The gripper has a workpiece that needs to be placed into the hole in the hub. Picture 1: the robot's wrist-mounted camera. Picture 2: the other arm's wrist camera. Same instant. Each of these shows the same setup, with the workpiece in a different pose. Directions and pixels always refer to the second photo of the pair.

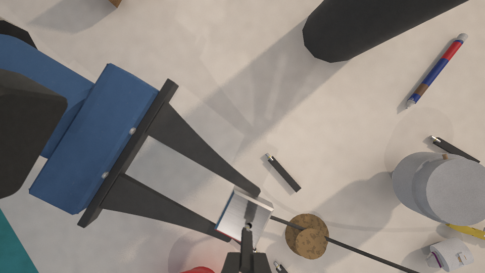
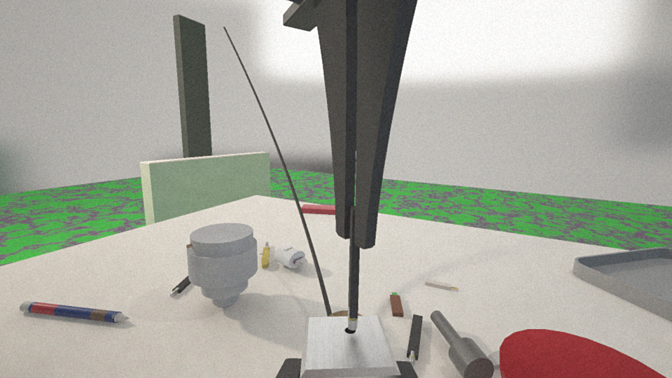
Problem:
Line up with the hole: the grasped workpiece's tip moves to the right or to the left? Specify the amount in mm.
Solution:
Left, 1 mm

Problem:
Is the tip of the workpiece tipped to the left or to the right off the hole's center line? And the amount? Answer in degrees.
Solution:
0.0 deg

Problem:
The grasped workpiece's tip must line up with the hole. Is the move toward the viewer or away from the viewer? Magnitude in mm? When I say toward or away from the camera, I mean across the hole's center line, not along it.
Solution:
Away, 1 mm

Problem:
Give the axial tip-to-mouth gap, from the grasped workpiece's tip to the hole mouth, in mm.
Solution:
2 mm

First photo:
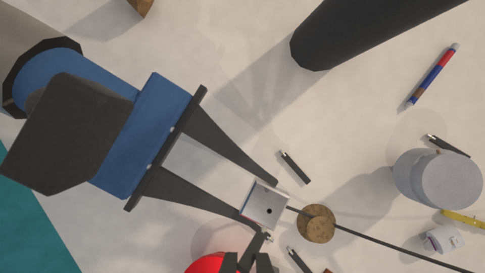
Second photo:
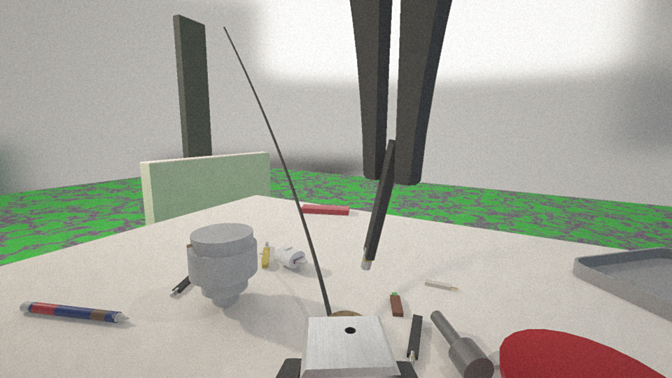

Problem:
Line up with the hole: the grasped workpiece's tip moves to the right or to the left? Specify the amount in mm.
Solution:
Left, 5 mm

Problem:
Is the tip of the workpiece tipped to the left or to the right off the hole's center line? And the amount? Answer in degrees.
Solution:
Left, 9.4 deg

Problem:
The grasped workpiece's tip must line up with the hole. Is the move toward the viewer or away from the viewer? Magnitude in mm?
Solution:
Away, 4 mm

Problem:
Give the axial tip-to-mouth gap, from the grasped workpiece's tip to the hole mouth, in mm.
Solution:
29 mm

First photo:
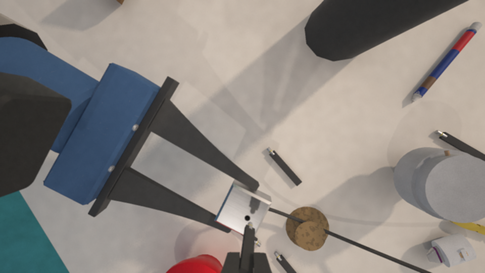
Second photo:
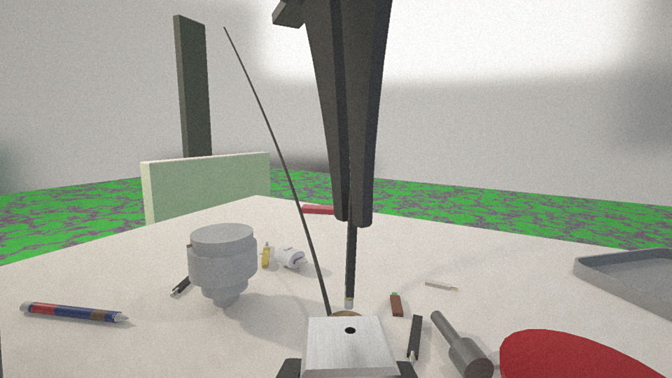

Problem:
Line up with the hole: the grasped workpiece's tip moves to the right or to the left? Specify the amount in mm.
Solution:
Right, 1 mm

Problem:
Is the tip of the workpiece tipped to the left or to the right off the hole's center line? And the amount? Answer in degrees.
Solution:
Left, 1.3 deg

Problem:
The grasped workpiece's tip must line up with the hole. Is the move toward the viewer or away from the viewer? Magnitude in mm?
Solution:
Toward, 2 mm

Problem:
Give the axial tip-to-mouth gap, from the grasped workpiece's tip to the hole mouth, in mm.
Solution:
8 mm

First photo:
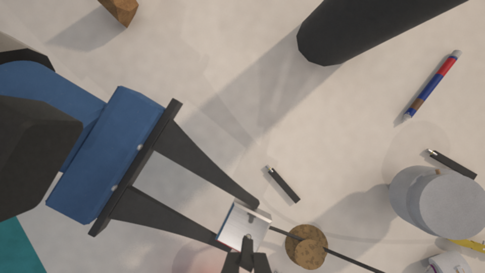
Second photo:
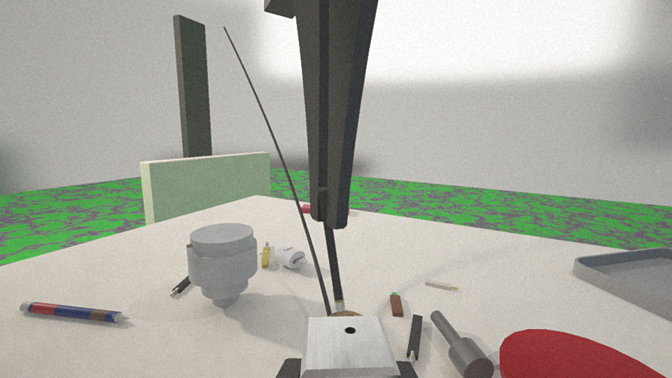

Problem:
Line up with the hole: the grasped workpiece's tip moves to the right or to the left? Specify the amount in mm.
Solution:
Right, 4 mm

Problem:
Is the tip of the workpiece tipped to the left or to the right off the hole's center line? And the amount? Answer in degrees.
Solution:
Right, 8.3 deg

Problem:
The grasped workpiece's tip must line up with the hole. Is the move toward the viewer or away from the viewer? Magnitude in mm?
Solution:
Away, 3 mm

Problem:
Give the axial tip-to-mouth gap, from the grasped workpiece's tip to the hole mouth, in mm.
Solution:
10 mm

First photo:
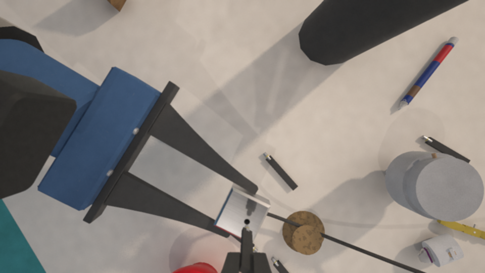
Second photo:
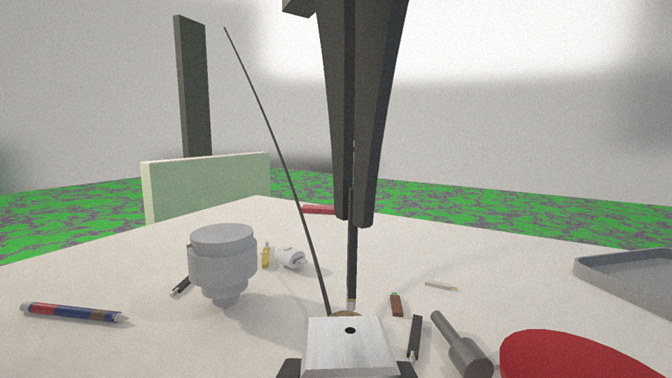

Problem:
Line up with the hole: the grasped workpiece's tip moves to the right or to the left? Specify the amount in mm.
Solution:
0 mm

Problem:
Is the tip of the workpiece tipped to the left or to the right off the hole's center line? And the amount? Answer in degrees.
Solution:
0.0 deg

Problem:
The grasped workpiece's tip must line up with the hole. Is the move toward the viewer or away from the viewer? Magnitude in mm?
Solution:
0 mm

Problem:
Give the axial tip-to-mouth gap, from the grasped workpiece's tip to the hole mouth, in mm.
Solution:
9 mm

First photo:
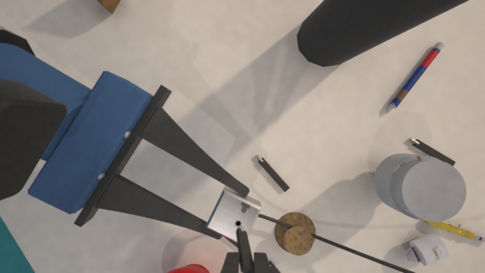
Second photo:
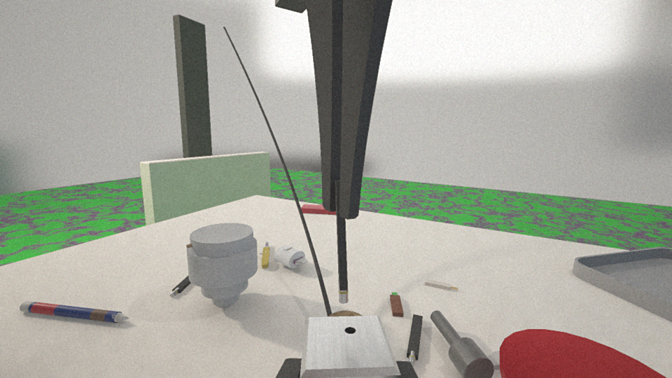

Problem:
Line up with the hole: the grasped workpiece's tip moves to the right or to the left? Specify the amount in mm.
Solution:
Right, 3 mm

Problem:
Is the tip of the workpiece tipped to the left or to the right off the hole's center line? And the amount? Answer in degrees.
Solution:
Right, 3.2 deg

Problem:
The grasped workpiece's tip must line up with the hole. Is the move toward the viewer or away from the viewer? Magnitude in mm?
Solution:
Toward, 1 mm

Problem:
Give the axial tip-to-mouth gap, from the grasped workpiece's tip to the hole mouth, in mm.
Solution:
12 mm
